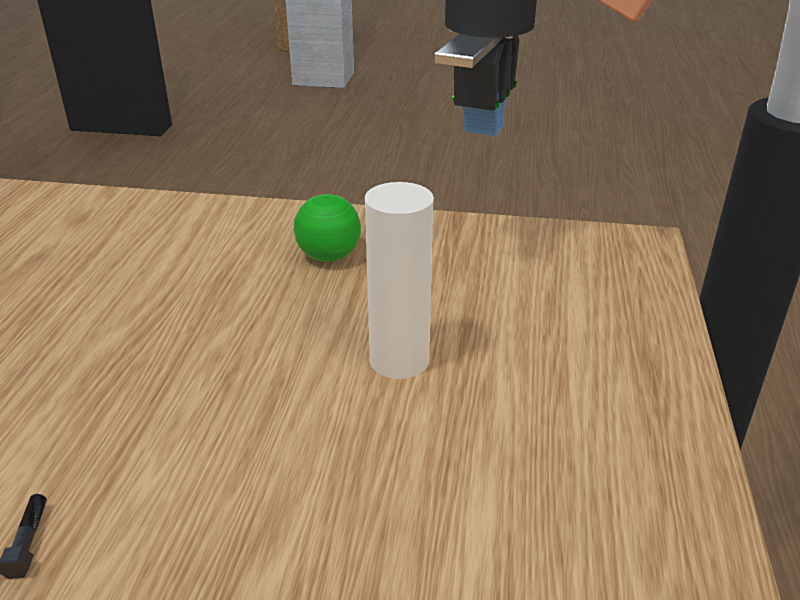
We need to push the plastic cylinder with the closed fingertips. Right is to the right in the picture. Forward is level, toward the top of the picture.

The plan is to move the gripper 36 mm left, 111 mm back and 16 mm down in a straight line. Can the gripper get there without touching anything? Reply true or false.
false
